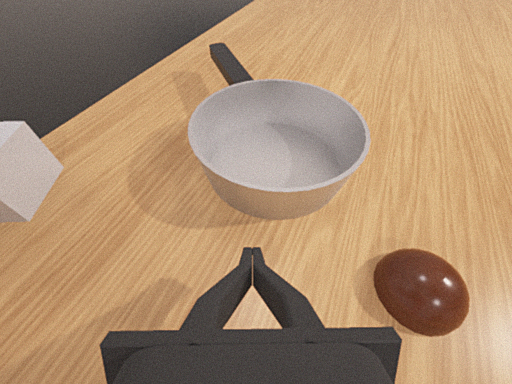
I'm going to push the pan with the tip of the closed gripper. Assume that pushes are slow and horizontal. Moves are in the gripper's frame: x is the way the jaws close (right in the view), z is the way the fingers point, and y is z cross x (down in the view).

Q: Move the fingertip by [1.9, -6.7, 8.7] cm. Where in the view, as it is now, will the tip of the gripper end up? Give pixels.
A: [272, 137]

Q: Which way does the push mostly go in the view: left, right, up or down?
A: up

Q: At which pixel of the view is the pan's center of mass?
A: [272, 145]

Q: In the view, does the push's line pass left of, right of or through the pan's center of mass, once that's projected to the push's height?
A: Through it

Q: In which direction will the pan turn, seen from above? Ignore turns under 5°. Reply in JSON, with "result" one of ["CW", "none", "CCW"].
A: {"result": "none"}

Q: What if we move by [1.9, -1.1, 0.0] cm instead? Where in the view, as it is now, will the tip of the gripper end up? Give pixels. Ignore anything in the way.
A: [285, 240]

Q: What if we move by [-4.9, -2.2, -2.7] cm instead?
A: [143, 244]

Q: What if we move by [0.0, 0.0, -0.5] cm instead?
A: [252, 261]

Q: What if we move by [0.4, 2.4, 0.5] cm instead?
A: [259, 287]

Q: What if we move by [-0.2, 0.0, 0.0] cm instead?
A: [247, 257]

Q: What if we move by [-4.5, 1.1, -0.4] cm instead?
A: [174, 279]

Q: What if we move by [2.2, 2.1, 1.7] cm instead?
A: [284, 273]
